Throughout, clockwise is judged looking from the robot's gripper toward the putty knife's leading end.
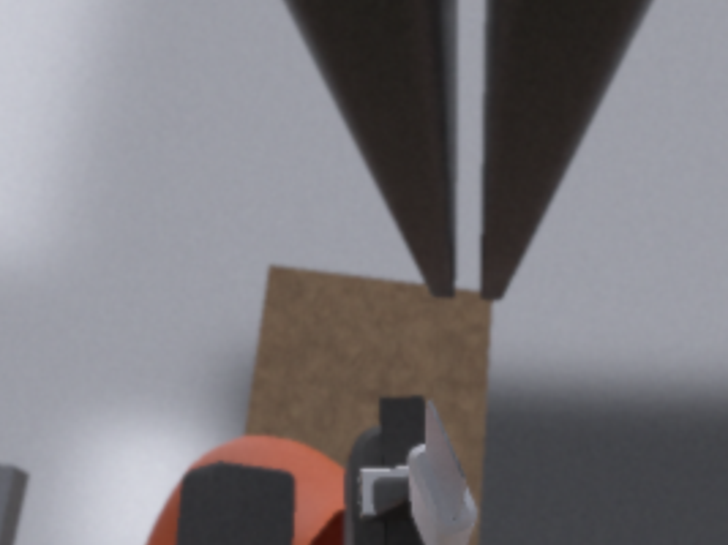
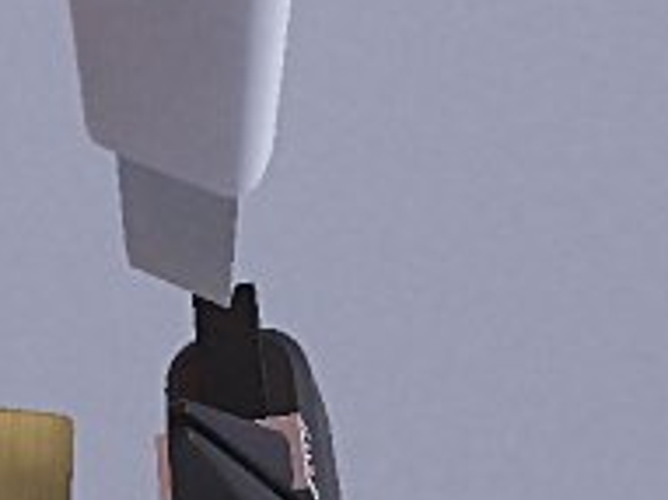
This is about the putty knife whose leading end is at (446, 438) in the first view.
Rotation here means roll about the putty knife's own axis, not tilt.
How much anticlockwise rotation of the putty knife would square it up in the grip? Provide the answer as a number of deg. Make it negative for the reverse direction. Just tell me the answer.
20

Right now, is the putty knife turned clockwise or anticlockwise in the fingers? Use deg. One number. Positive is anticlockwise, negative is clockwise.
-20
